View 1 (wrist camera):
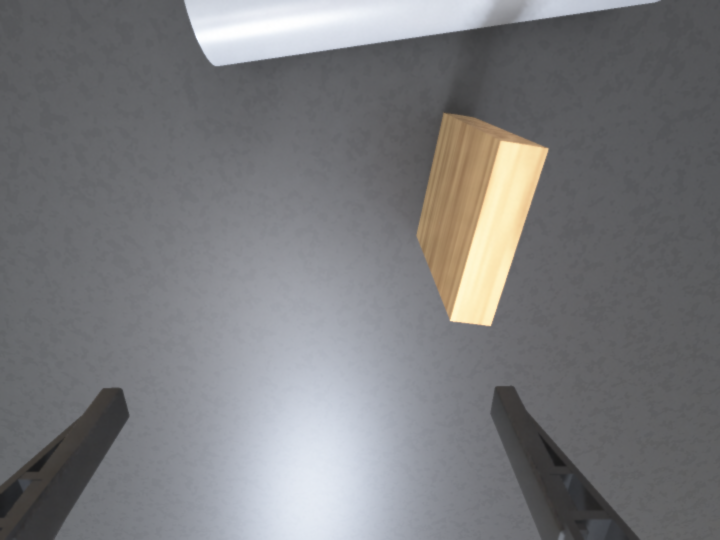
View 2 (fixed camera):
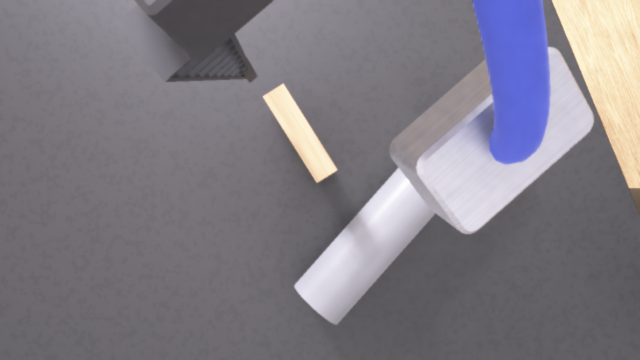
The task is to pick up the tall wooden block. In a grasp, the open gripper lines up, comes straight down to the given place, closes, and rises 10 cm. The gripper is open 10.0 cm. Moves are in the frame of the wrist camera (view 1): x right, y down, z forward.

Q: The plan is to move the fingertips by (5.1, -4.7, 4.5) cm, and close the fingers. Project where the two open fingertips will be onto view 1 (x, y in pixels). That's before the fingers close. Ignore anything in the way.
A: (327, 241) and (590, 242)

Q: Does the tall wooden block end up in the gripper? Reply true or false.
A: true

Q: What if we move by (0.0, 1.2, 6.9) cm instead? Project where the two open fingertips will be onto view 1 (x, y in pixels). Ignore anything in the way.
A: (212, 381) and (444, 380)

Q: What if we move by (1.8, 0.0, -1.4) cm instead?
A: (170, 419) and (581, 416)
